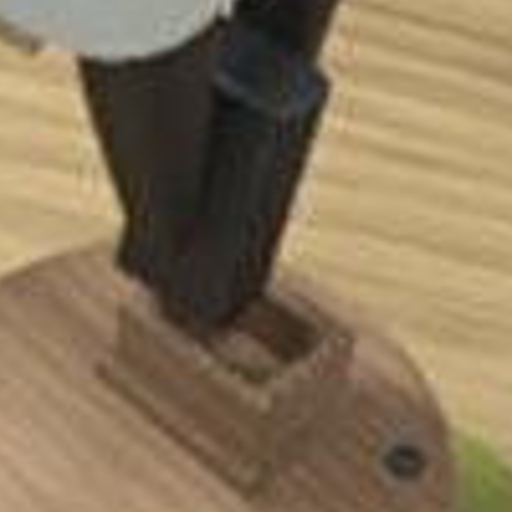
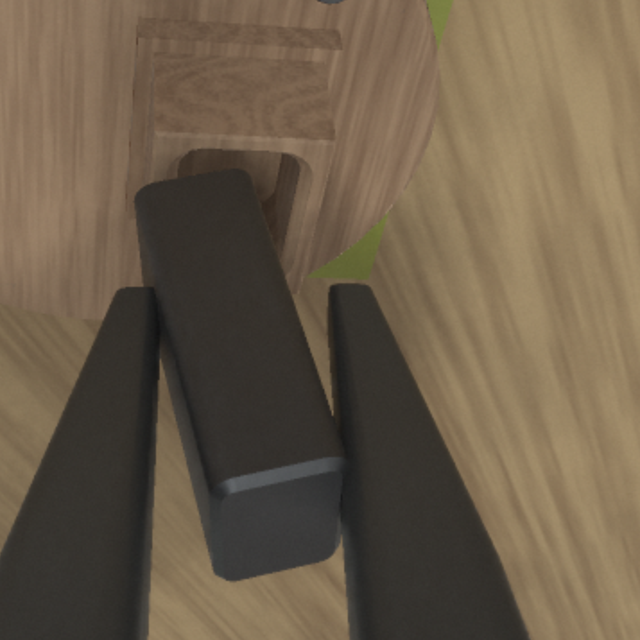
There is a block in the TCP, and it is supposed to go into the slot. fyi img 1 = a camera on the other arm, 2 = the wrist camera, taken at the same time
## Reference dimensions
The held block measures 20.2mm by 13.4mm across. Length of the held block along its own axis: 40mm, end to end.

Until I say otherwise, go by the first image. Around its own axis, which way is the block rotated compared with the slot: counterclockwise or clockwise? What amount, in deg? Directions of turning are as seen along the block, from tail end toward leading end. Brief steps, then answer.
Across its leading end, its midline runs from (137, 249) to (239, 313)
Matched to the slot, that would run from (142, 246) to (234, 317)
So it's rolled about 7° counterclockwise
Answer: 7 degrees counterclockwise
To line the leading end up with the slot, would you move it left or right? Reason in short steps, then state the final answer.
Leading end at (188, 281), slot at (238, 315)
Gap along the axis ≈ 7.2 mm
Pushed straight in, it lands at (183, 312)
Its miss has a component of 54.1 px left
Scale that way ≈ 6.84 px/mm
Offset = 54.1 / 6.84 = 7.9 mm
Answer: right
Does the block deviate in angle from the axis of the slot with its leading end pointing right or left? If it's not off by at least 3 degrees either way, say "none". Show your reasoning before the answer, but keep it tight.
Leading end at (188, 281)
30 mm back along its center line: (235, 118)
If it were straight, that would be at (207, 135)
The difference has a component of 24.5 px right
At about 7.48 px/mm, that's 24.5 / 7.48 = 3.3 mm
Its tail end leans asin(3.3 / 30) = 6° that way, so its leading end points left
Answer: left
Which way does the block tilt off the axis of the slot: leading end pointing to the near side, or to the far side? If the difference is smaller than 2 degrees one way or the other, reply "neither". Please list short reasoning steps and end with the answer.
If it were straight, the block would be seen about 41° from end-on
It's seen about 49° from end-on
Its tail end leans 49 - 41 = 8° to the far side, so its leading end points to the near side
Answer: near side
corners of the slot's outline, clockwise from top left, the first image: (150, 299), (219, 248), (326, 331), (257, 385)
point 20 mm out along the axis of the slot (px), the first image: (253, 224)
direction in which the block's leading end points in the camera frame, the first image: [-0.13, 0.68, 0.72]
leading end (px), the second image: (194, 230)
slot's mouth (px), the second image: (232, 221)
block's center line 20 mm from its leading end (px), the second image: (233, 367)
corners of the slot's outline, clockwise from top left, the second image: (180, 155), (305, 161), (279, 279), (167, 275)
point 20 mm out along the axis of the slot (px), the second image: (241, 349)
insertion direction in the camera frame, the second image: [-0.06, -0.76, 0.65]
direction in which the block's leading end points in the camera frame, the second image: [-0.24, -0.75, 0.62]
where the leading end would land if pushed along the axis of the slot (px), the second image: (192, 186)
